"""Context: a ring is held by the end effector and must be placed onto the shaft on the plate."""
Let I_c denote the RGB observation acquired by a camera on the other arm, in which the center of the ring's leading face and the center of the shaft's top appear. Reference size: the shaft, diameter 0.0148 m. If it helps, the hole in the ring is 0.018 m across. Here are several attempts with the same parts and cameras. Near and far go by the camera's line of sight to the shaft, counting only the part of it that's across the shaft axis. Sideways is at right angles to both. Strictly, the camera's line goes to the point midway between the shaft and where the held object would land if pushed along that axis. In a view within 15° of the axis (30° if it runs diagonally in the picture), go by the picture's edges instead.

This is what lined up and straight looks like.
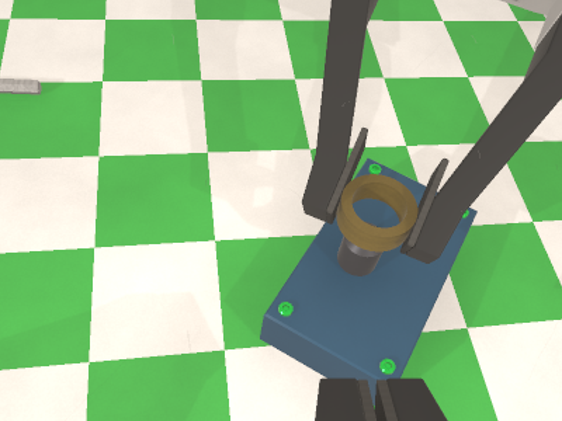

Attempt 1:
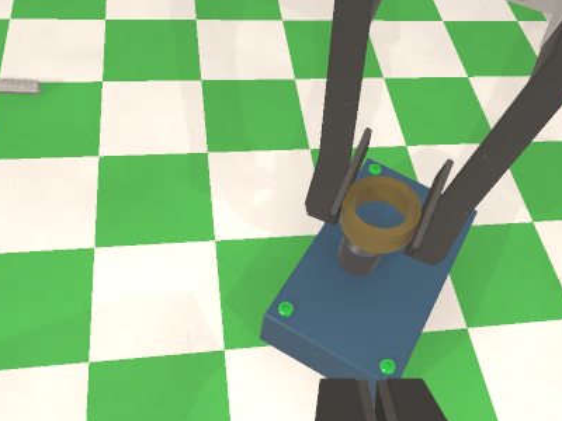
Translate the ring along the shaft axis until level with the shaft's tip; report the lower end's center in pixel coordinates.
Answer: (370, 240)

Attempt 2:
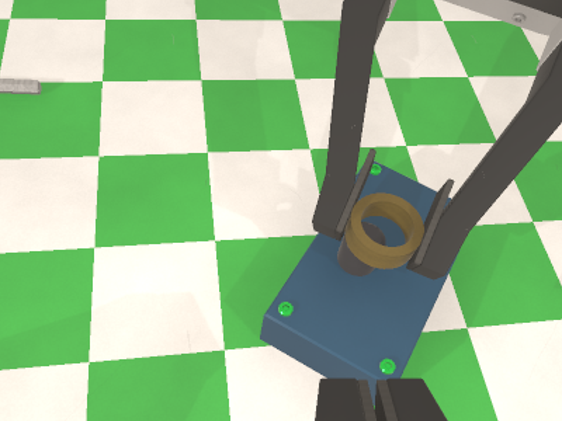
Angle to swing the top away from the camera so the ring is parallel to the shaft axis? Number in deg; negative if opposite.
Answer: 0
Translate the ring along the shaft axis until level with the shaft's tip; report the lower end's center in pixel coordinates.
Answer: (378, 240)

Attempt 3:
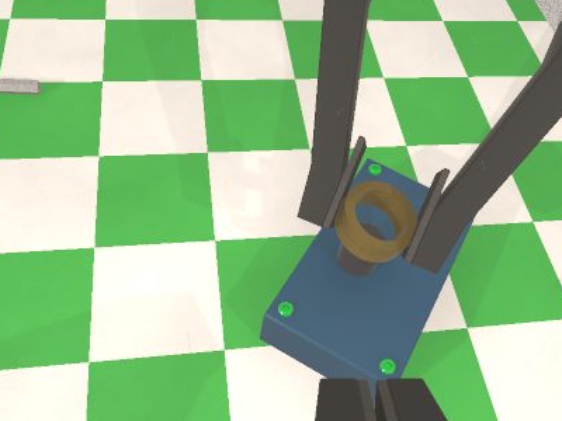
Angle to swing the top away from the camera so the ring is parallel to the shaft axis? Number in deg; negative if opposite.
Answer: 0
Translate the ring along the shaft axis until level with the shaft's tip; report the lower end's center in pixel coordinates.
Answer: (361, 247)

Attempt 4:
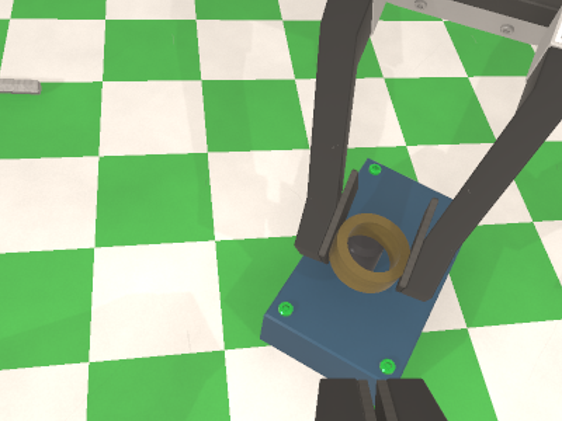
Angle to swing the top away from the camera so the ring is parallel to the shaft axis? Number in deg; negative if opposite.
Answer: 1
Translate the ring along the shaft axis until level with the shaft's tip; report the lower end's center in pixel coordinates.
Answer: (362, 262)

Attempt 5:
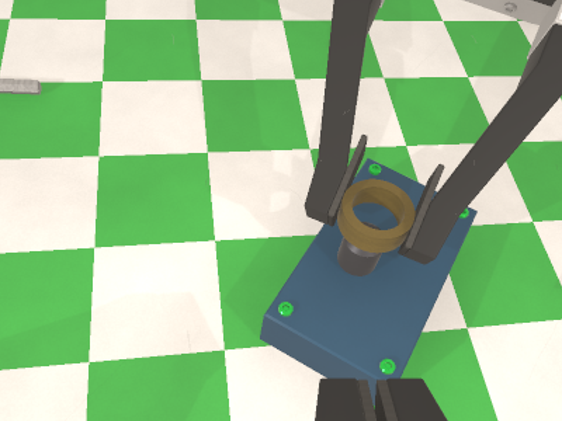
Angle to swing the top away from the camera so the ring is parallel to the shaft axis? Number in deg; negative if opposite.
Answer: 0
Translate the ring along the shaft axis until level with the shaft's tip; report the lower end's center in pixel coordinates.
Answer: (371, 226)

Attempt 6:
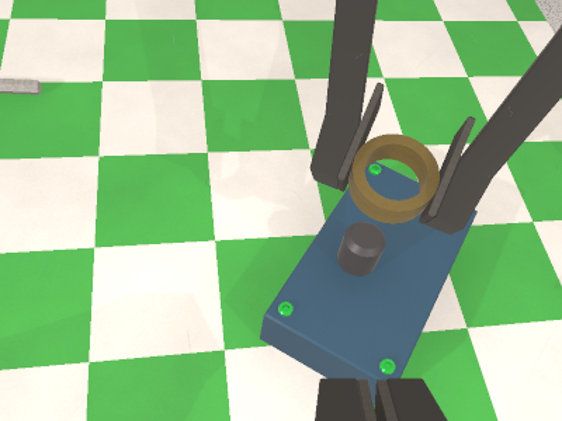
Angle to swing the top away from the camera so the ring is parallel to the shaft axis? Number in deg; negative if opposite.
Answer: 12
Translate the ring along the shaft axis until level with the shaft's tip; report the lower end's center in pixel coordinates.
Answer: (366, 240)

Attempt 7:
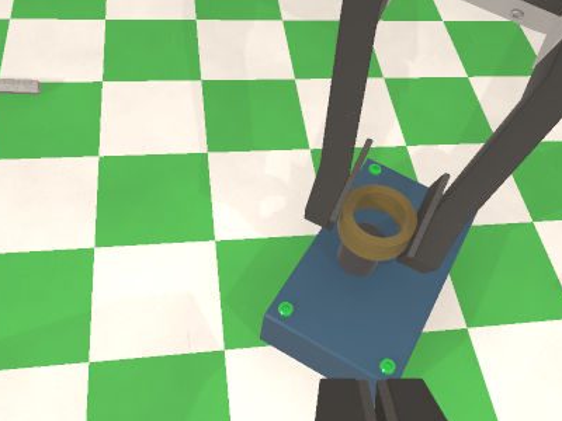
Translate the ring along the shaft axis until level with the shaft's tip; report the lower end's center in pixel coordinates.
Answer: (369, 237)
